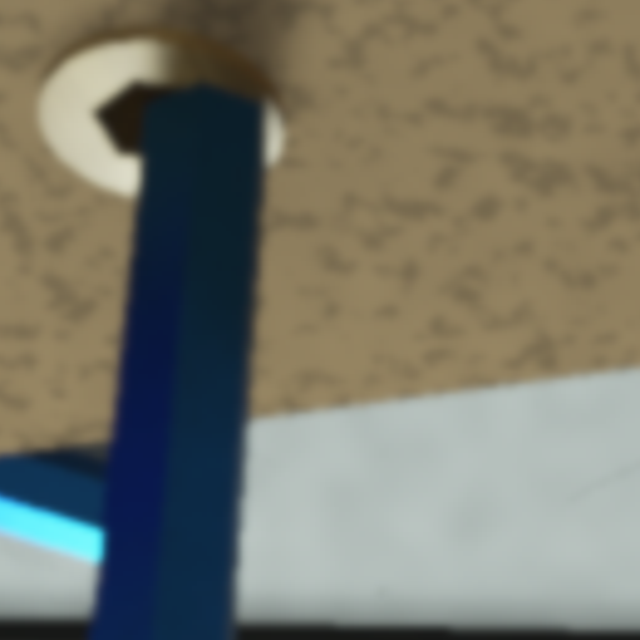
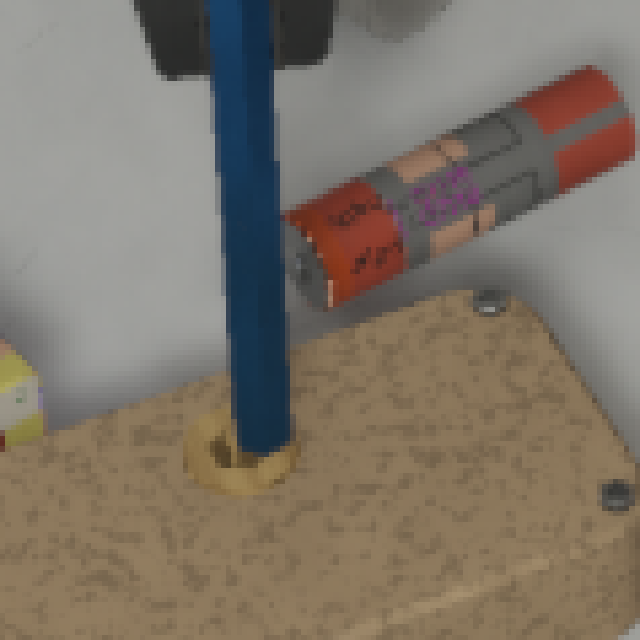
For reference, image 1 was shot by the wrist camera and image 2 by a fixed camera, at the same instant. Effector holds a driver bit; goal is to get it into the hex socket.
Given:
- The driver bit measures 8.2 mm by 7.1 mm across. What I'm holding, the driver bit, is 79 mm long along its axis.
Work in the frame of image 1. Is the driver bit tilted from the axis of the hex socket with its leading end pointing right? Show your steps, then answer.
Leading end at [208, 120]
30 mm back along its center line: [171, 541]
If it were straight, that would be at [151, 544]
The difference has a component of 19.8 px right
At about 18.7 px/mm, that's 19.8 / 18.7 = 1.1 mm
Its rear end leans asin(1.1 / 30) = 2° that way, so its leading end points left
So: no
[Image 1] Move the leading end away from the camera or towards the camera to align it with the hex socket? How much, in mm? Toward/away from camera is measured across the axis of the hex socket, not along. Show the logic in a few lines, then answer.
Image 1: leading end at [208, 120], hex socket at [160, 124]
Image 2: leading end at [263, 436], hex socket at [240, 446]
Let g be the gap along the axis, d the offset away from image 1's camera, and s the offset to the right in image 1
s ≈ 2.8 mm
In image 1 it looks -0.7 mm out along the axis: 0.77 g + 0.64 d - 0.01 s = -0.7
In image 2 it looks 0.9 mm out along the axis: 0.69 g - 0.72 d - 0.11 s = 0.9
Solving: g = 0.3 mm, d = -1.4 mm
So: away, 1.4 mm
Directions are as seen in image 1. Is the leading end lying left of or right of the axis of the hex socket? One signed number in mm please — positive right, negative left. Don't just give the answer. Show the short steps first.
Leading end at [208, 120], hex socket at [160, 124]
Gap along the axis ≈ 0.3 mm
Pushed straight in, it lands at [208, 116]
Its miss has a component of 46.3 px right
Scale that way ≈ 16.67 px/mm
Offset = 46.3 / 16.67 = 2.8 mm
So: 2.8
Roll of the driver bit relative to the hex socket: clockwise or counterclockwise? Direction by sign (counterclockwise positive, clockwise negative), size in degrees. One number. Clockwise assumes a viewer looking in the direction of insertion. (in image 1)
-16
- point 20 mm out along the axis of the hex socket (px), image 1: [120, 395]
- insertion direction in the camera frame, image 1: [0.04, -0.80, 0.60]
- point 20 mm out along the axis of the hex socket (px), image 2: [227, 334]
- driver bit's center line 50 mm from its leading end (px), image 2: [245, 141]
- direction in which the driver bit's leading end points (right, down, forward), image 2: [-0.01, 0.65, 0.76]
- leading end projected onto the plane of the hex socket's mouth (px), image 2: [263, 438]
